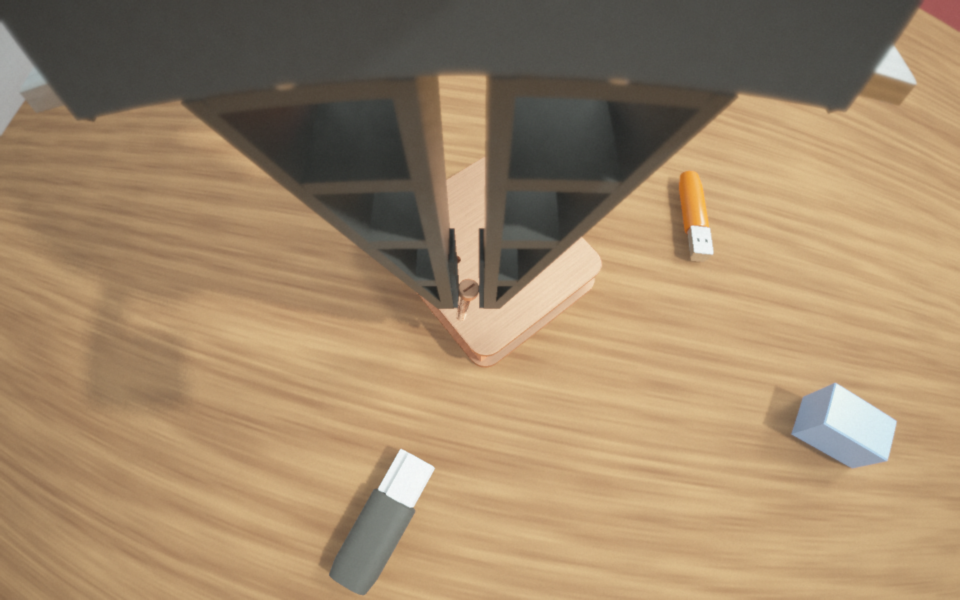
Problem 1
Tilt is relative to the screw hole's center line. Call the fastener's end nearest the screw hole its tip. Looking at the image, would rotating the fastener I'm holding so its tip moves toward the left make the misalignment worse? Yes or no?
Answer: Yes

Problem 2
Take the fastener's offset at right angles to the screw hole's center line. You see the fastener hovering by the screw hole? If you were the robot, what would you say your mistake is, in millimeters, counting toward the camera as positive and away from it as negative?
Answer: +24.4 mm
